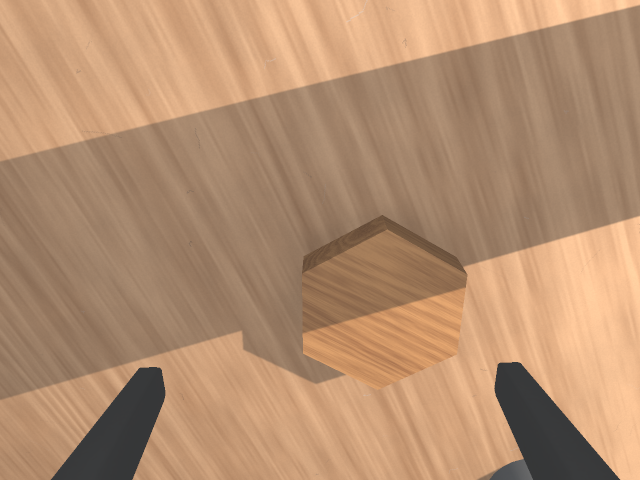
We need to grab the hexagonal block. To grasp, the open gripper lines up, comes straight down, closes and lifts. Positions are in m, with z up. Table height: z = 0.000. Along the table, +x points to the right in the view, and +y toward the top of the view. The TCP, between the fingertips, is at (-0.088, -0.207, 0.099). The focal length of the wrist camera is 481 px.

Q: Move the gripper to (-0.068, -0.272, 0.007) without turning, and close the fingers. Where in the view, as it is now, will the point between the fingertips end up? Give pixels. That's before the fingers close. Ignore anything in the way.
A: (365, 367)

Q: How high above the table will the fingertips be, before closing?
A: 0.007 m

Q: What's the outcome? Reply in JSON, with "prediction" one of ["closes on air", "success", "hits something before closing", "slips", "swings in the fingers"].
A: {"prediction": "slips"}
